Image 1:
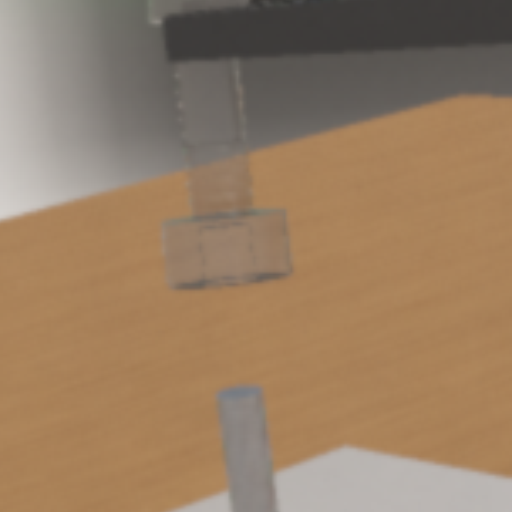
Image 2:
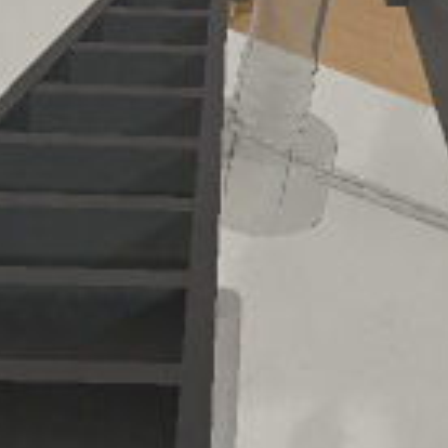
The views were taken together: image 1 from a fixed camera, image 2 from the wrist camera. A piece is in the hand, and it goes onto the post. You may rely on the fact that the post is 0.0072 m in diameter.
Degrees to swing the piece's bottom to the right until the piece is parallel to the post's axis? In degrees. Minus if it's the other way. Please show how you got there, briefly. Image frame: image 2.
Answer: Bottom at (252, 197)
20 mm back along its center line: (280, 58)
If it were straight, that would be at (259, 56)
The difference has a component of 21.1 px to the right
At about 7.97 px/mm, that's 21.1 / 7.97 = 2.6 mm
Its top leans asin(2.6 / 20) = 7° that way, so its bottom points to the left
Answer: 7
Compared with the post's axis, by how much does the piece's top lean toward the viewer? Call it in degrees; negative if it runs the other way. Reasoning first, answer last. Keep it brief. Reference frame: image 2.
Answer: If it were straight, the piece would be seen about 60° from end-on
It's seen about 61° from end-on
Its top leans 61 - 60 = 1° away from the viewer, so its bottom points toward the viewer
Answer: -1
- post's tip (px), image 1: (239, 392)
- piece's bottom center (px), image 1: (230, 281)
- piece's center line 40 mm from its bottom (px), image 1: (200, 15)
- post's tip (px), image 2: (215, 301)
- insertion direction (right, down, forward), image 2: [-0.05, 0.94, 0.33]
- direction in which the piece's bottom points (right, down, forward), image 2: [-0.18, 0.93, 0.32]
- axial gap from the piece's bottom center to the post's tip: 16.2 mm
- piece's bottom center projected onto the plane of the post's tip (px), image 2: (247, 303)
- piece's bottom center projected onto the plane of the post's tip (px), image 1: (244, 384)
